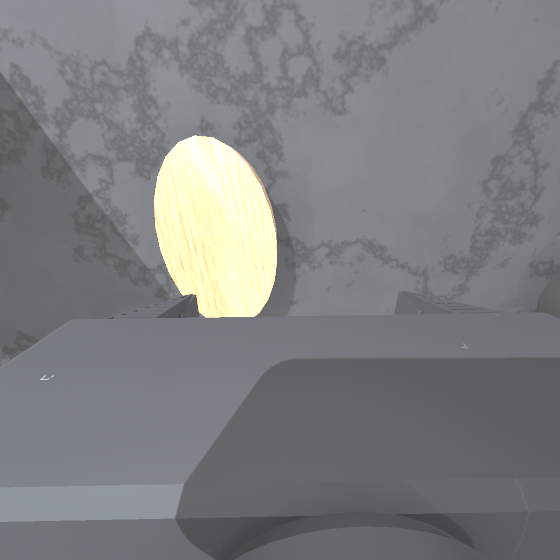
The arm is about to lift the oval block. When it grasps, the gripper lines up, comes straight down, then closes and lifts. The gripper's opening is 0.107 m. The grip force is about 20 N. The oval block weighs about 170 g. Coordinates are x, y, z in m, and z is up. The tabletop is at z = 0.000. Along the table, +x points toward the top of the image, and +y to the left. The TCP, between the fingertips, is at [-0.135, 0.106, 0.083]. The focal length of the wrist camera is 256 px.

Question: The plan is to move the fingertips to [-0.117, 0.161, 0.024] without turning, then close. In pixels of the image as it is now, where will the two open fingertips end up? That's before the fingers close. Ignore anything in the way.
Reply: [142, 245] and [290, 243]

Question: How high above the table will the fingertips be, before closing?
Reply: 0.024 m

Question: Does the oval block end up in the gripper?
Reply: Yes
